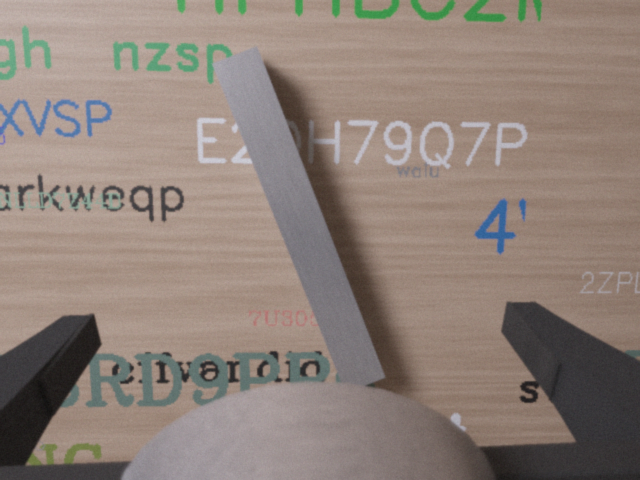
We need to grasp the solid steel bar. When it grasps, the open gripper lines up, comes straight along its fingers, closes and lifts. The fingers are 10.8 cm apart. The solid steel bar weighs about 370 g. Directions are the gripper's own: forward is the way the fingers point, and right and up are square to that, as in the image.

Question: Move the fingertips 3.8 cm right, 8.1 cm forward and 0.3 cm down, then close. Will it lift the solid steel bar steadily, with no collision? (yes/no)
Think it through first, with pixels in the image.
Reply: Open fingertips: (266, 224) and (509, 218)
Their height above the table: 0.5 cm
Way in: clear.
The fingers overlap it by 1.4 cm from their tips.
Width at the pads: 1.9 cm
Once gripped, the pads press on it head-on.
Weight: about 370 g
Center of mass: (303, 227)
The pads can hold that.
Answer: yes

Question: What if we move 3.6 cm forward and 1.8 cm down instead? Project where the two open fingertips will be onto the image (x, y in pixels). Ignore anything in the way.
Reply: (151, 312) and (452, 304)

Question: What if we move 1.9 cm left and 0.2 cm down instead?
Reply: (26, 337) and (434, 324)

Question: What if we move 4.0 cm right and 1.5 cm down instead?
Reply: (256, 367) and (632, 355)

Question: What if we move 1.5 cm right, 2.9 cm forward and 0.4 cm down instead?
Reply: (183, 286) and (507, 277)

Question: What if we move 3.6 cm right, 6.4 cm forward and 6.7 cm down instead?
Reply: (266, 367) and (497, 359)

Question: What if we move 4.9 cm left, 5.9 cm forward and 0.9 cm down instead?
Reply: (38, 264) and (315, 257)
